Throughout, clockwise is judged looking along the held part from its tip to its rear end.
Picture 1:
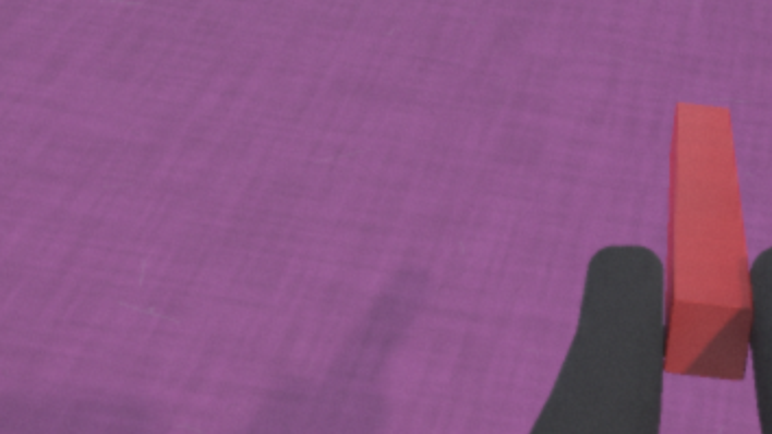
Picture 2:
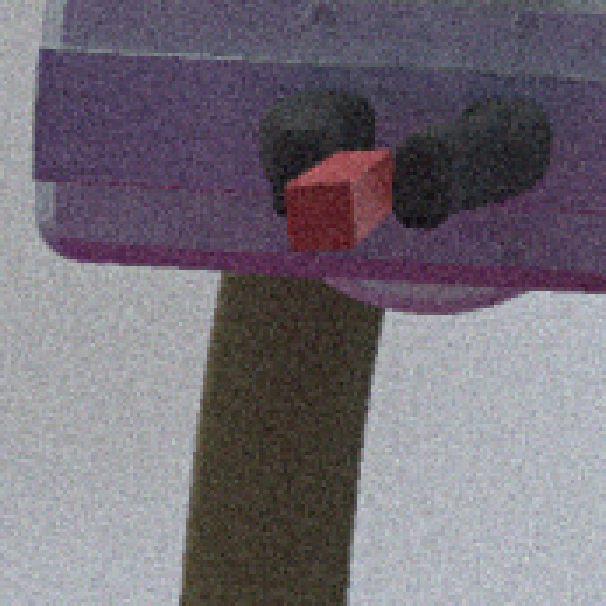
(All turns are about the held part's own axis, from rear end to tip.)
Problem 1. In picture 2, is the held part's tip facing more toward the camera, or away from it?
toward

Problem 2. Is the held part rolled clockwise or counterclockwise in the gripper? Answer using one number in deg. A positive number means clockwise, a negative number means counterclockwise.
-7
